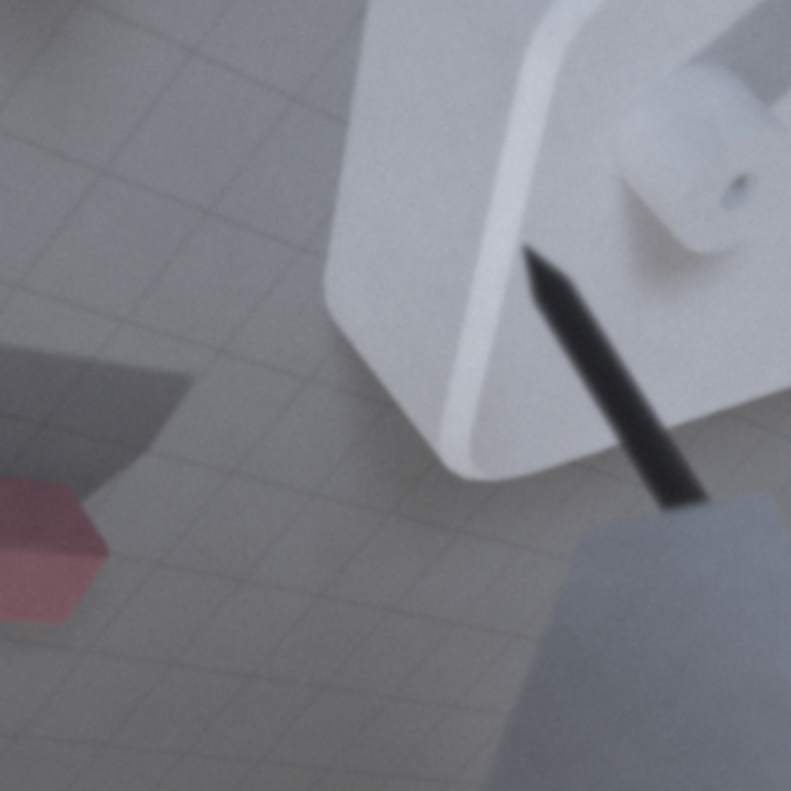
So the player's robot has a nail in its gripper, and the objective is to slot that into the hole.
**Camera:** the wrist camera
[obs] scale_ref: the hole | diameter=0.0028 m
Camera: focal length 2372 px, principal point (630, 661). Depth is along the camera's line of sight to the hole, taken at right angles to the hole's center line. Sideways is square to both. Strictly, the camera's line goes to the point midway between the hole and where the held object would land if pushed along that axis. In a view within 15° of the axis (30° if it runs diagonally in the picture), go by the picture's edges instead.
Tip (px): (524, 246)
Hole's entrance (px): (739, 192)
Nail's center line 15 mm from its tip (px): (651, 449)
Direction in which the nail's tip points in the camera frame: [-0.43, -0.74, 0.51]
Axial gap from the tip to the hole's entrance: 7.5 mm
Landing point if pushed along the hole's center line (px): (449, 156)

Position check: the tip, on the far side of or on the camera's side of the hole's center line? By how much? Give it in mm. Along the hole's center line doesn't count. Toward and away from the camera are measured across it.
Camera's side, 21.5 mm

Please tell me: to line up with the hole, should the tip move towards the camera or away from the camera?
Away

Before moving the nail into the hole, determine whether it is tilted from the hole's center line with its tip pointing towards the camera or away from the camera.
Away

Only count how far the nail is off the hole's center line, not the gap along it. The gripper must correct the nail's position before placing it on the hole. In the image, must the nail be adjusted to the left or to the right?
To the right

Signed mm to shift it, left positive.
-10.9 mm
